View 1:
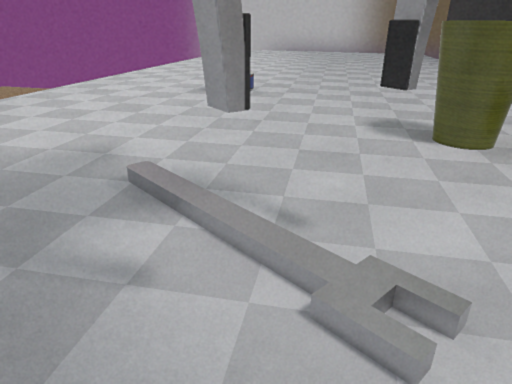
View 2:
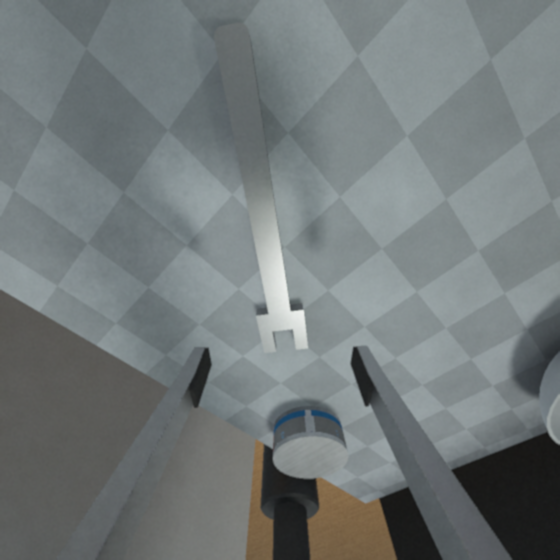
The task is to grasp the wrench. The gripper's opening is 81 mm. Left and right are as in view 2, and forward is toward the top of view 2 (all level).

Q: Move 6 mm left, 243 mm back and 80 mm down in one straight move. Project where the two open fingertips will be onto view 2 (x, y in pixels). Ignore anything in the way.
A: [245, 448] and [306, 448]

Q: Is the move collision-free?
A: No.
